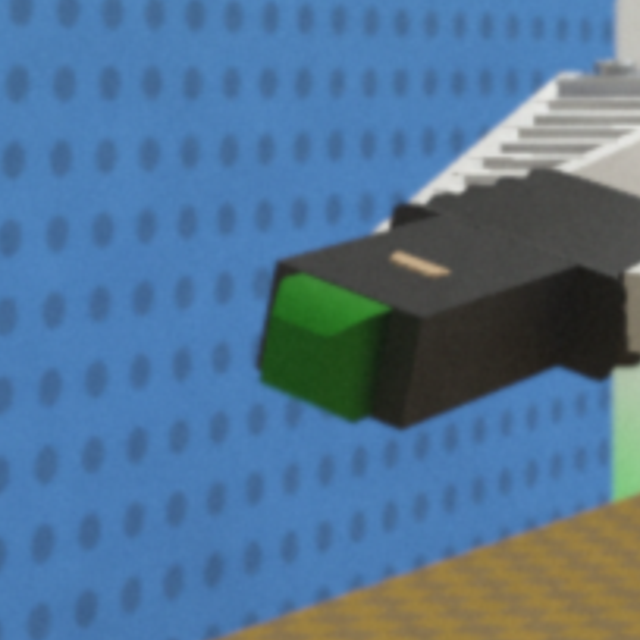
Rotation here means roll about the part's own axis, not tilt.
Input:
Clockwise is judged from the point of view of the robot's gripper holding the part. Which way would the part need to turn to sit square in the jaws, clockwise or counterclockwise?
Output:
Clockwise

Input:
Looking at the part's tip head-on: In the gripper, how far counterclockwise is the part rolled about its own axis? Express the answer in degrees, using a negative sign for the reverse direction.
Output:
-17
